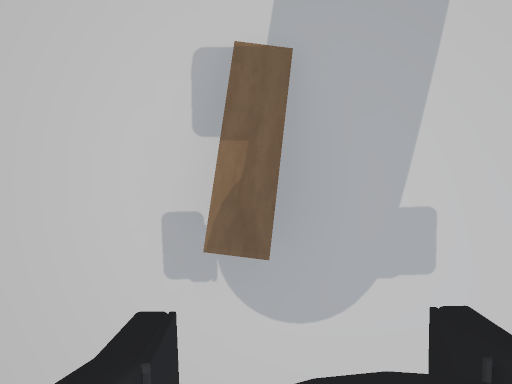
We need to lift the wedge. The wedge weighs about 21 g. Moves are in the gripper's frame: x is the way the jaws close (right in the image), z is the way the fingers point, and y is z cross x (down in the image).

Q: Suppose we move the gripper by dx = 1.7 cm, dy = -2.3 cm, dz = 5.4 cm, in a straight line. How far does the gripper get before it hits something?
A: About 5.2 cm
